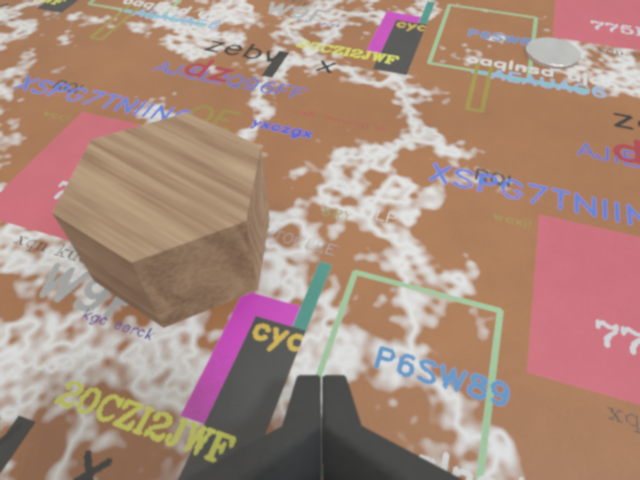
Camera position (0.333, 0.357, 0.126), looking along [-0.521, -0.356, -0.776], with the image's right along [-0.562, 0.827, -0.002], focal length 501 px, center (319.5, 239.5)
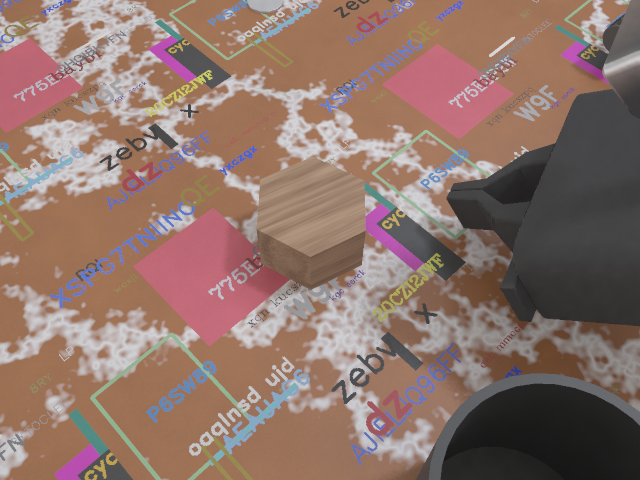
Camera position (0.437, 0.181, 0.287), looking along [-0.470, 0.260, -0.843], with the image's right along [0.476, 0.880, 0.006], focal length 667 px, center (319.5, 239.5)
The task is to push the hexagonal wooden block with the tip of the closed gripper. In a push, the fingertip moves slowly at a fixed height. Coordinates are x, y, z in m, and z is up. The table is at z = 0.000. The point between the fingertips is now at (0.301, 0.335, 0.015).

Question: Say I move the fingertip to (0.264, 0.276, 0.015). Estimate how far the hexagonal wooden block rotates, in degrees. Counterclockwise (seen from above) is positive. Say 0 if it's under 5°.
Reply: 32
